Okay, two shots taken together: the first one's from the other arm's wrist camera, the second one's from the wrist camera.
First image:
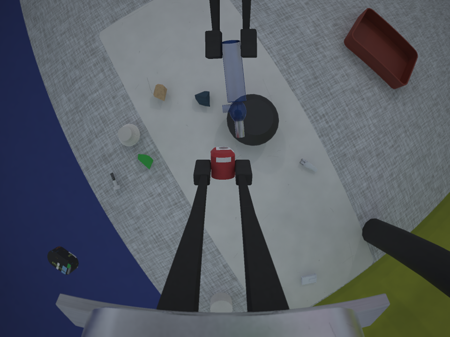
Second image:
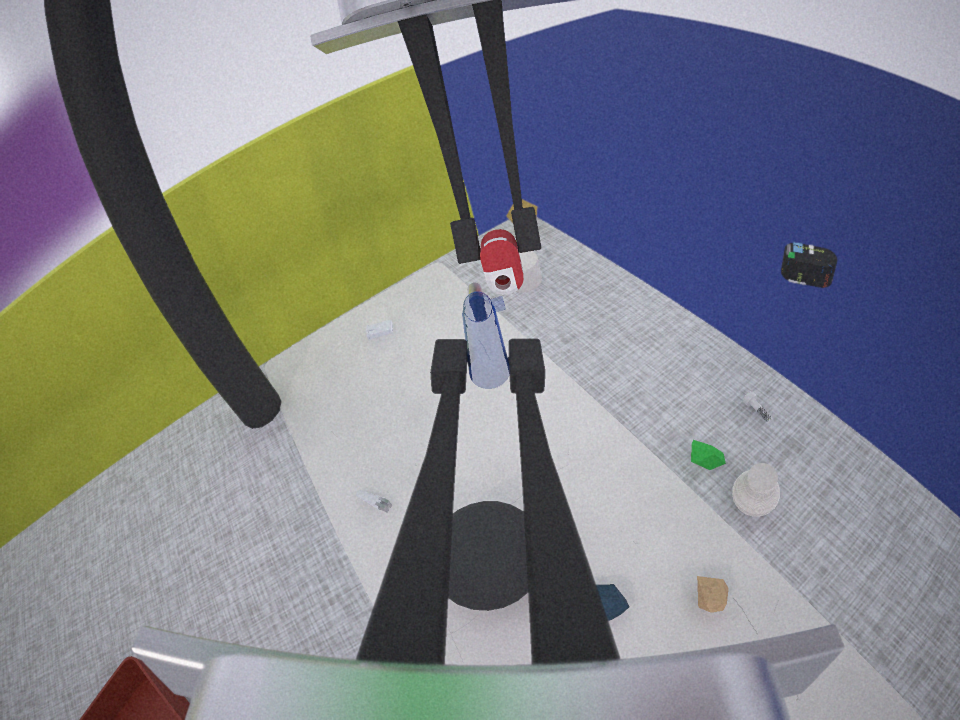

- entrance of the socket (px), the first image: (223, 147)
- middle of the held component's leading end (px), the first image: (240, 136)
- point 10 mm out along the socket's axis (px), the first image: (223, 134)
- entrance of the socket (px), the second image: (502, 282)
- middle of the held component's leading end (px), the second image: (474, 289)
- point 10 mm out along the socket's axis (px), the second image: (503, 291)
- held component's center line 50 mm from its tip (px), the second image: (484, 344)
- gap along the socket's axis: 0.86 cm
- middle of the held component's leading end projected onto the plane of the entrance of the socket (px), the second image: (474, 281)
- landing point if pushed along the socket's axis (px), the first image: (240, 148)
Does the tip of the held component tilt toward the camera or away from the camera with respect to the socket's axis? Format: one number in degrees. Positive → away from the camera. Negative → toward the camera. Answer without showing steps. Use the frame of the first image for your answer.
0
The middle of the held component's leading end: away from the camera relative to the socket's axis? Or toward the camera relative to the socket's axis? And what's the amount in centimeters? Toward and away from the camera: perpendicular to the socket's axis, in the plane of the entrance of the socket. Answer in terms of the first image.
toward, 0.26 cm
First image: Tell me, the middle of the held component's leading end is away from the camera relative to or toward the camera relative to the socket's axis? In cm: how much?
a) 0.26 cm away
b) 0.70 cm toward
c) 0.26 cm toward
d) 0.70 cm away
c
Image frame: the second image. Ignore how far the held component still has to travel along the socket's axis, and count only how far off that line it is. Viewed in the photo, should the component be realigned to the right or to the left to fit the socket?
Right
